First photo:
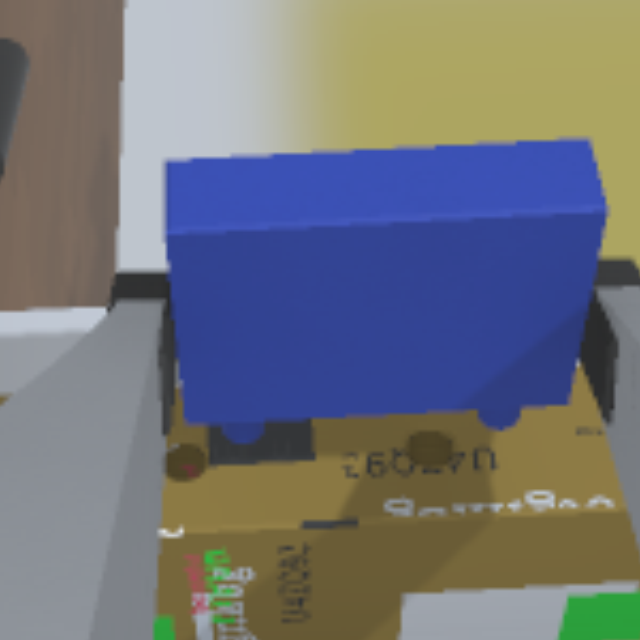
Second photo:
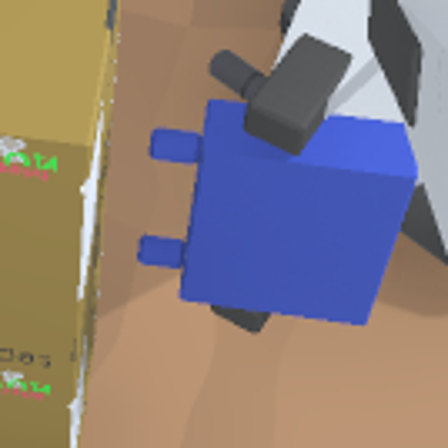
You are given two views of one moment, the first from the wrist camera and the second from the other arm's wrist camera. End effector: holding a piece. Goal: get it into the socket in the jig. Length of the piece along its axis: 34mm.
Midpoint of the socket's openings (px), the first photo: (306, 452)
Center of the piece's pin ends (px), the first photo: (370, 422)
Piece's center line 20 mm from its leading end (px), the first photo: (376, 291)
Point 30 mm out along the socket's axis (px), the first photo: (305, 256)
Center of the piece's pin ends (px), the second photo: (144, 198)
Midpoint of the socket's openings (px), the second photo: (99, 223)
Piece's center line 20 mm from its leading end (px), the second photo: (289, 217)
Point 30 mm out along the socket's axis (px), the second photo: (312, 252)
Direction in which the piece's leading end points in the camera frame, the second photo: [-0.99, -0.13, 0.10]
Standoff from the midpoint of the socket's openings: 5.8 mm
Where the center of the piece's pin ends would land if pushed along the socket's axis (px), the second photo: (102, 192)
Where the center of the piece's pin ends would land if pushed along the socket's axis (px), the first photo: (369, 456)

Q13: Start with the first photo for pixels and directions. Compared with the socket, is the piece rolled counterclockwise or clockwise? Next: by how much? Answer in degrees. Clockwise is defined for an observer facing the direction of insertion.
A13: 0.0°

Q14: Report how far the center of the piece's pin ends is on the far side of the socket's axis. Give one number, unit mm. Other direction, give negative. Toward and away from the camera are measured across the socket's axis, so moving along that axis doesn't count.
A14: -0.3

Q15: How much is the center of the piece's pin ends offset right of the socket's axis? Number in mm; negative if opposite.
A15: 6.5

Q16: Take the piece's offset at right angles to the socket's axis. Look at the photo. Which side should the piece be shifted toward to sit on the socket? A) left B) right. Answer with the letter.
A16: A

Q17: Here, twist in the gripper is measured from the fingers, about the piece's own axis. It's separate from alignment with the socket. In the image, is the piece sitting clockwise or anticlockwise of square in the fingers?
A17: anticlockwise

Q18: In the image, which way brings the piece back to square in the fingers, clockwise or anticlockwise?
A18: clockwise
